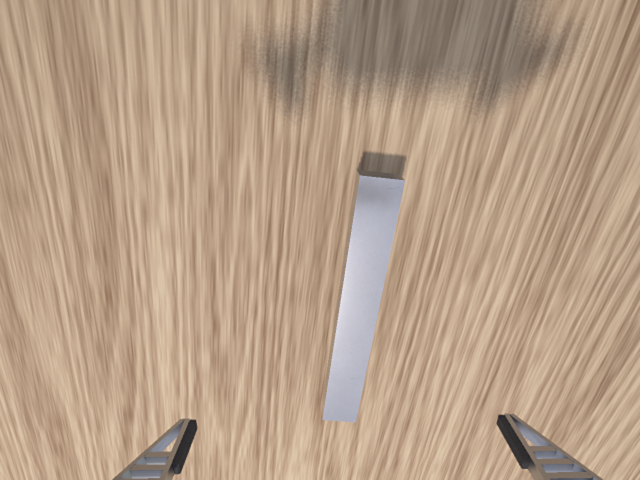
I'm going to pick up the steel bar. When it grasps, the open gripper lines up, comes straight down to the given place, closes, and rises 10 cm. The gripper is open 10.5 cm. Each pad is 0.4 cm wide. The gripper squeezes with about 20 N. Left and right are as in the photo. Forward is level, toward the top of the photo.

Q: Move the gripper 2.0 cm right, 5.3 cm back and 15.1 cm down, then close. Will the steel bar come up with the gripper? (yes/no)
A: yes

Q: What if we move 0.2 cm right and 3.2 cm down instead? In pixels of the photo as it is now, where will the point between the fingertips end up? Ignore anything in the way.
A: (344, 357)

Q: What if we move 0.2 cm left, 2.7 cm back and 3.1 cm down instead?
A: (336, 406)
